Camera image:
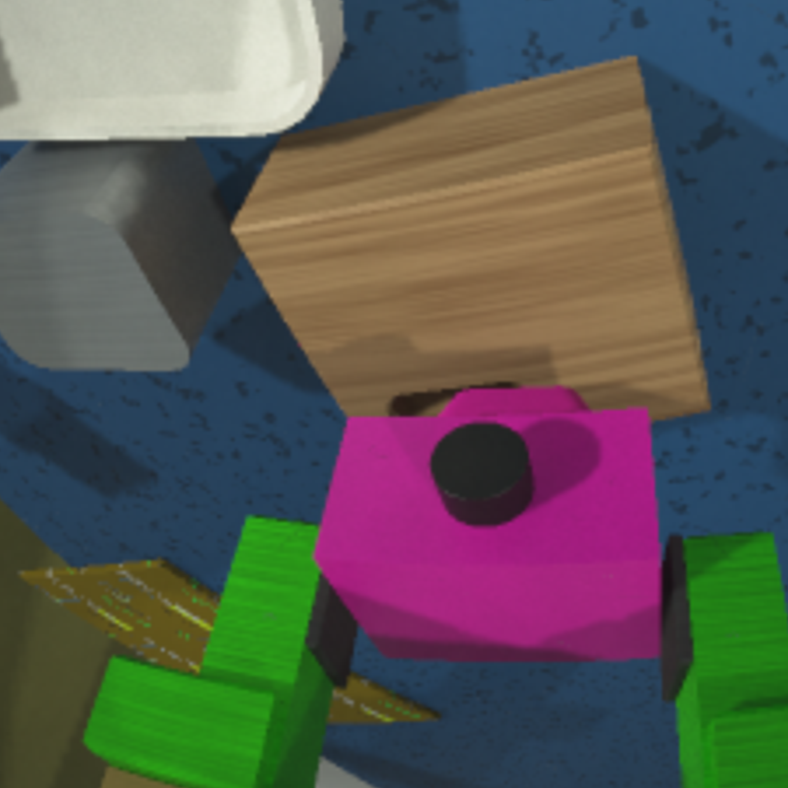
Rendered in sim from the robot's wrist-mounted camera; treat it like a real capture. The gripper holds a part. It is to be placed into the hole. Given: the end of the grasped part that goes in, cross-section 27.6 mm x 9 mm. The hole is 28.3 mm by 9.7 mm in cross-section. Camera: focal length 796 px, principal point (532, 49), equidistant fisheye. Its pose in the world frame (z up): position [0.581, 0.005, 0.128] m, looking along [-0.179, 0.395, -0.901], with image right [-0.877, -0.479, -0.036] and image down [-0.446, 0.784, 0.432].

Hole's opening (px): (460, 407)
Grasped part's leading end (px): (516, 401)
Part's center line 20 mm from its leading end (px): (510, 493)
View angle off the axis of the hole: 52°
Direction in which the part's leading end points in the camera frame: [0.04, -0.43, 0.90]
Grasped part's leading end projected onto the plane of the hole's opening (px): (518, 375)
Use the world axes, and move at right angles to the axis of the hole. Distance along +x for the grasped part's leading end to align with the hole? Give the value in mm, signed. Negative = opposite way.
4.9
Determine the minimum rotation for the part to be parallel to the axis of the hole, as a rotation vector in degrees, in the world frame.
[0, 0, 0]
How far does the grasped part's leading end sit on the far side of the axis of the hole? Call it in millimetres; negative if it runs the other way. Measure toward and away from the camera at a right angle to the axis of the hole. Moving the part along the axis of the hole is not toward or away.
-11.4
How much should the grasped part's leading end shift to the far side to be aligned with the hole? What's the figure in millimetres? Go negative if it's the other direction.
11.4
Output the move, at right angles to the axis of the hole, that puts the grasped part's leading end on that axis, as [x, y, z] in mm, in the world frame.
[4.9, 14.4, 0.0]
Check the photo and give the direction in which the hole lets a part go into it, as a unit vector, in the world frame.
[0.00, 0.00, -1.00]
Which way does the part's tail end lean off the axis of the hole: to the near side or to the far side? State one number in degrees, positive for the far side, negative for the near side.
0
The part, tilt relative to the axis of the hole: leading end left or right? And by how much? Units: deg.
0°
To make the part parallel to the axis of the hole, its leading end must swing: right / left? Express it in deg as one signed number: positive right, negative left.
0
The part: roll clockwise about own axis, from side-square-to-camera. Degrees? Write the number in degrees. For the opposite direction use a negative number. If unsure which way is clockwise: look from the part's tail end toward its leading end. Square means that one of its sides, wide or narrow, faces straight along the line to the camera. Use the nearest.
-10
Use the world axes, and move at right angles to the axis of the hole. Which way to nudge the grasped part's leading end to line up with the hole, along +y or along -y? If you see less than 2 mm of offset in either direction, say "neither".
+y
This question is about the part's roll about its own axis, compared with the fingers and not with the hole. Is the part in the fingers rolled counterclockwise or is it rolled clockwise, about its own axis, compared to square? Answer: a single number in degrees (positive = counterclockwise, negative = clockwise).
6
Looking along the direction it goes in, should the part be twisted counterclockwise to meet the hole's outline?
Yes.
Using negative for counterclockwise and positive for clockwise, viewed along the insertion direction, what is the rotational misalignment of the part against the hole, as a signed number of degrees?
+9°
